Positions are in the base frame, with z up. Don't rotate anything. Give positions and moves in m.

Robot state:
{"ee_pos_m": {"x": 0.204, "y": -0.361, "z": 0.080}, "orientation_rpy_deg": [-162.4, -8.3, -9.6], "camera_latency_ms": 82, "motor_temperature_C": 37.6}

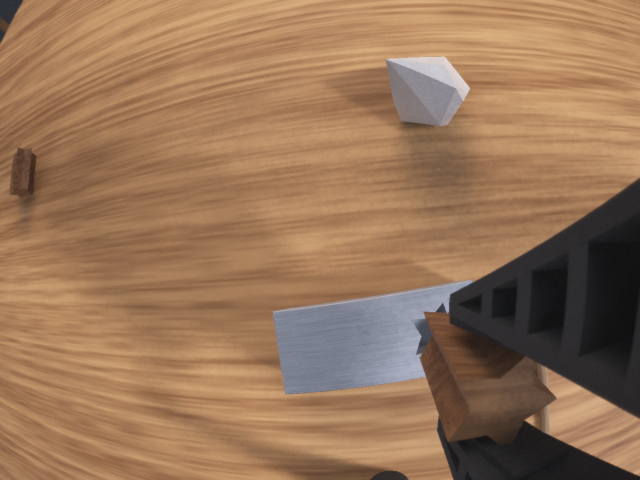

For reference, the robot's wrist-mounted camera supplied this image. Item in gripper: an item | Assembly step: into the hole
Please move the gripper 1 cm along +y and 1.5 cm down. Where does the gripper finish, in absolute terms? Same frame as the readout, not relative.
{"x": 0.204, "y": -0.351, "z": 0.065}
